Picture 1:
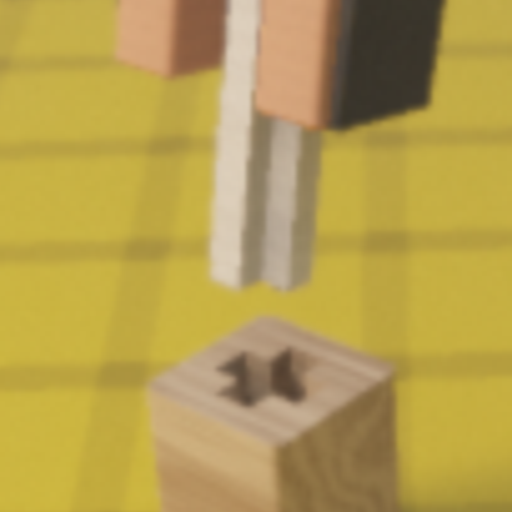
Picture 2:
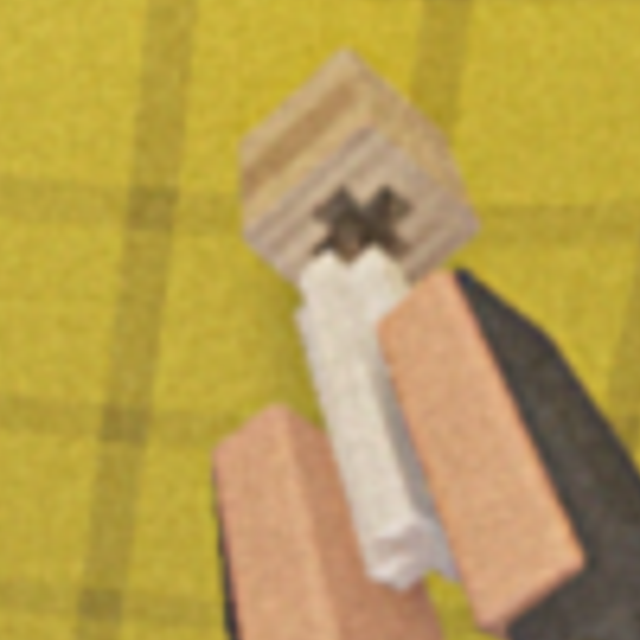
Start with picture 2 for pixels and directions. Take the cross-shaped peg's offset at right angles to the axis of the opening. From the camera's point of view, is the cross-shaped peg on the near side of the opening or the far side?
The near side.

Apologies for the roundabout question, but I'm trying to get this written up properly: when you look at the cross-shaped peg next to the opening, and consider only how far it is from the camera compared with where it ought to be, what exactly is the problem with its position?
It's too close to the camera

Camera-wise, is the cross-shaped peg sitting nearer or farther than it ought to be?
nearer

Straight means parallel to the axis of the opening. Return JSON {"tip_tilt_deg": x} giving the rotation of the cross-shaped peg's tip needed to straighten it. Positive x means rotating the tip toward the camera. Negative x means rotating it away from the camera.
{"tip_tilt_deg": -9}

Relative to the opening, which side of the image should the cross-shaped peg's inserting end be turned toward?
Right

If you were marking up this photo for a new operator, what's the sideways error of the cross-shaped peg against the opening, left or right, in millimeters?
Left, 3 mm

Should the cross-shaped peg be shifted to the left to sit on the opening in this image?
No
